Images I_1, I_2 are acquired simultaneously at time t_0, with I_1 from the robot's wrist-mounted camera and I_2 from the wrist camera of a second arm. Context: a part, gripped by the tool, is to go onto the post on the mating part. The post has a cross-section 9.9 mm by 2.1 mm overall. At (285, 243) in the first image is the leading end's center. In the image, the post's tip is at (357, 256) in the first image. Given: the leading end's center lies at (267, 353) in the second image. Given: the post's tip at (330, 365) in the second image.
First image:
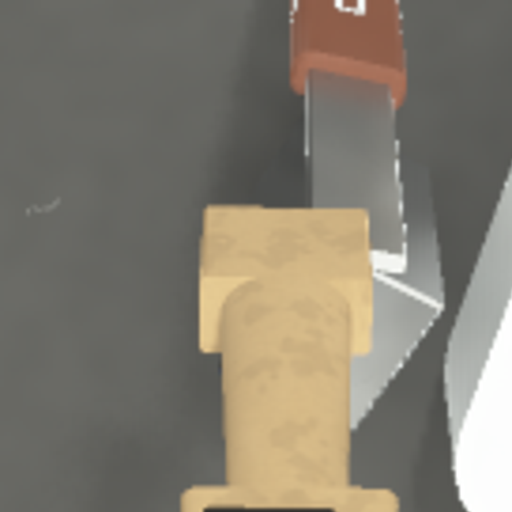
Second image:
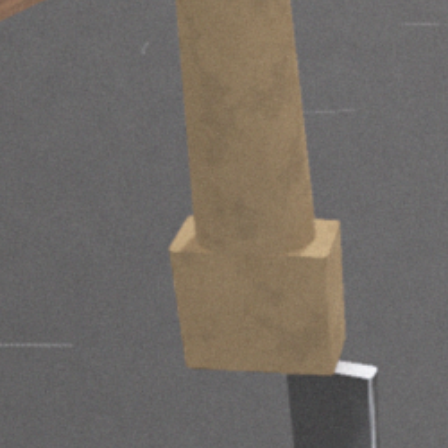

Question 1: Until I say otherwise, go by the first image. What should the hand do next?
Twist the part 12.2° clockwise, as seen from its back end. Move the part 7.1 mm right and 1.8 mm away from the camera. Then push it straight on.

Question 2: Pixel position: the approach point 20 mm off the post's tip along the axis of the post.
(362, 368)

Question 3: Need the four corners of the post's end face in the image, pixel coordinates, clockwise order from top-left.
(310, 237), (408, 257), (402, 274), (305, 254)

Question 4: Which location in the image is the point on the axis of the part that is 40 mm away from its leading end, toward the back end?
(287, 482)

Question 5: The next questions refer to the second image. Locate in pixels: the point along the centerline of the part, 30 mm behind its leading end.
(240, 76)

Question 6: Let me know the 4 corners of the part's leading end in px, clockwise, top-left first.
(204, 330), (346, 337), (334, 377), (185, 369)

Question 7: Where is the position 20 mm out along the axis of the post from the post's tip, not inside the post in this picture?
(317, 190)

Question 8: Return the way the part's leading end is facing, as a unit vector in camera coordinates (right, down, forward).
[0.03, 0.80, 0.59]

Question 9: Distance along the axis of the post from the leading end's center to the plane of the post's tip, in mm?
0.3 mm

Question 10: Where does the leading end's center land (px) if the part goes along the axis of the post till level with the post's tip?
(267, 355)

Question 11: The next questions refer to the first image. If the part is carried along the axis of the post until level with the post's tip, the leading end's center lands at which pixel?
(285, 241)

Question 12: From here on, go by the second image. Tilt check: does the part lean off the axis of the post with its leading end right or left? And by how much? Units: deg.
Left, 0.7°

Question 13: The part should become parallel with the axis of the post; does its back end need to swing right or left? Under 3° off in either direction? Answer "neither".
neither

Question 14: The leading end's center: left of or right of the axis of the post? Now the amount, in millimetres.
Left, 6.6 mm

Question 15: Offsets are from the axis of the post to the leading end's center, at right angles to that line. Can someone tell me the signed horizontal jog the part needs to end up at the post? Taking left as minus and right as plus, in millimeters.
+6.6 mm
